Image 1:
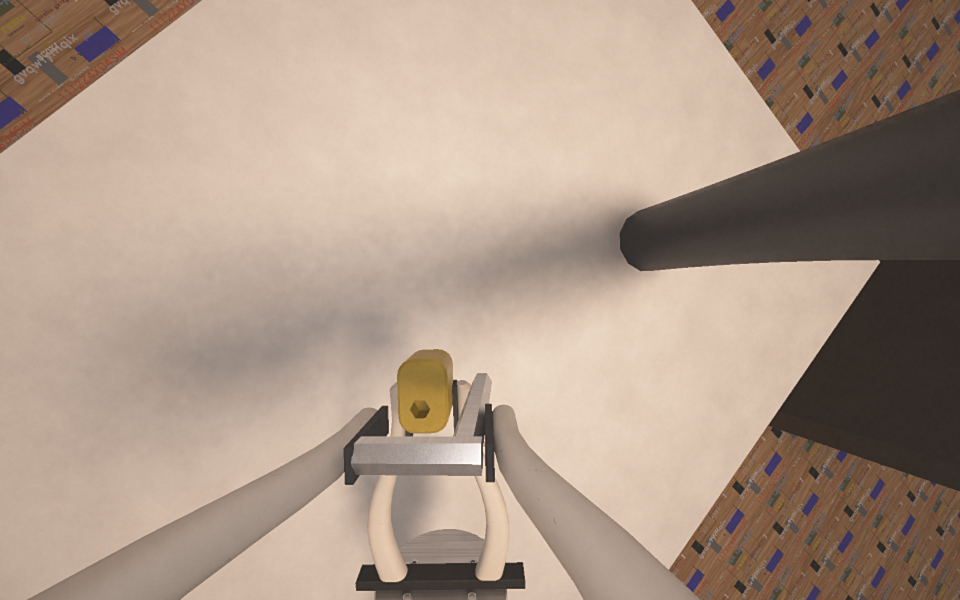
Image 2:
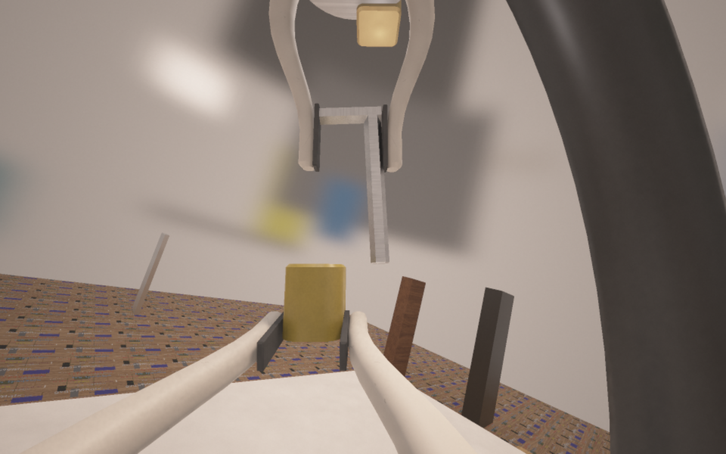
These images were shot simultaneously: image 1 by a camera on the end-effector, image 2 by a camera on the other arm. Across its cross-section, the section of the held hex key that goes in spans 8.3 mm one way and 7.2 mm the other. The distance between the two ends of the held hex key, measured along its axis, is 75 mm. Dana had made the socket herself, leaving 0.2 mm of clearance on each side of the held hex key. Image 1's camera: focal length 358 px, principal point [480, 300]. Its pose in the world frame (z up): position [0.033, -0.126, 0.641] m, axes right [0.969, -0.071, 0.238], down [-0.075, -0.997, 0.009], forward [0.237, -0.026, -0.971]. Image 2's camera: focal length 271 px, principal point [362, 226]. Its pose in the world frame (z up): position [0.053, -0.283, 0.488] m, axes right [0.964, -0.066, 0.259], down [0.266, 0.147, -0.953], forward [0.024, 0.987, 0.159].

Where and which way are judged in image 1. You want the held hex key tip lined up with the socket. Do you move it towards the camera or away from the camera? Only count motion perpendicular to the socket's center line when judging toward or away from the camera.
Away
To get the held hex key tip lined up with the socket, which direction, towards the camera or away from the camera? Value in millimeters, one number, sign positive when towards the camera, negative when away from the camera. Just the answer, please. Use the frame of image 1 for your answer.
-20.1
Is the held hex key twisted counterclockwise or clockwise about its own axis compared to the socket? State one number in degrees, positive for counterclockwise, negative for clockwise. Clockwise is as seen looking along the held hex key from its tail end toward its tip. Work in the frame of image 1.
0
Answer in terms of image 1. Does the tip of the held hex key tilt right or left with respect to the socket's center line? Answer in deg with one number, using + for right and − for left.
3
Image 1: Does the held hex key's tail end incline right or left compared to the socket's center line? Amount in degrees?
Left, 3°
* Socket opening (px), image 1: [420, 409]
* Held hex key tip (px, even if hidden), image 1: [482, 381]
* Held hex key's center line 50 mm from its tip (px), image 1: [471, 423]
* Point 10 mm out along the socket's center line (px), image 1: [415, 417]
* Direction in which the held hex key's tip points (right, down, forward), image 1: [0.07, -0.01, 1.00]
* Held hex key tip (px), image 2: [380, 263]
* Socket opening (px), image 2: [313, 264]
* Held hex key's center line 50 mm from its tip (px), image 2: [374, 155]
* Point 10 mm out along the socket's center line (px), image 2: [314, 238]
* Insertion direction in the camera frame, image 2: [-0.01, 0.99, -0.15]
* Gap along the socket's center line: 0.5 mm
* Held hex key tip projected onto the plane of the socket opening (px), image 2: [380, 264]
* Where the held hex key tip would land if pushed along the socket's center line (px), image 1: [482, 381]
